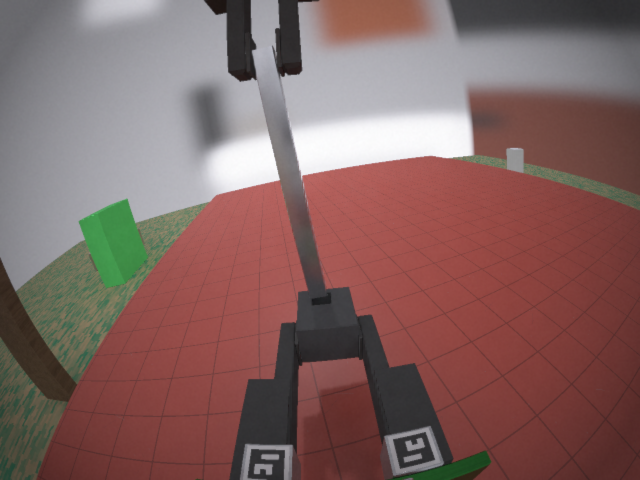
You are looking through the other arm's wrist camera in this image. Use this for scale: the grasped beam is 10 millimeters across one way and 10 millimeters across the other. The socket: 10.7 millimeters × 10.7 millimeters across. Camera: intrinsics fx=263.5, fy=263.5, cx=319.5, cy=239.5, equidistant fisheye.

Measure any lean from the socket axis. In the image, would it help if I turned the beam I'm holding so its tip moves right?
No
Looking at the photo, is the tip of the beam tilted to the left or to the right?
To the right.
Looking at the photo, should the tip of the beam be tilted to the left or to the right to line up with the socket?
To the left.
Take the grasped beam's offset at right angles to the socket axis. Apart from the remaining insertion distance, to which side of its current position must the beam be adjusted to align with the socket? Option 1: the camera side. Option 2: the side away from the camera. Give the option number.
1
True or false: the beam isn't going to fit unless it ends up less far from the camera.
True
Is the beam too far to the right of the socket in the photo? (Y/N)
N
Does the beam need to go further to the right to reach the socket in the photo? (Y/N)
Y
